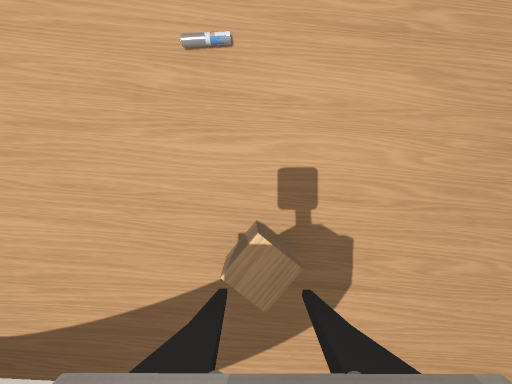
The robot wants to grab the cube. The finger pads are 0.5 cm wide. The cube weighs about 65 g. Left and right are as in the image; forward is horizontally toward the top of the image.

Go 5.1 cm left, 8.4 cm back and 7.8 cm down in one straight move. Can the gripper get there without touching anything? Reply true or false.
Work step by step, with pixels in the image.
Path of the gripper's tip: (264, 292) to (203, 336)
Height above the table: 10.6 cm to 2.8 cm
Nothing is in the way.
Answer: true
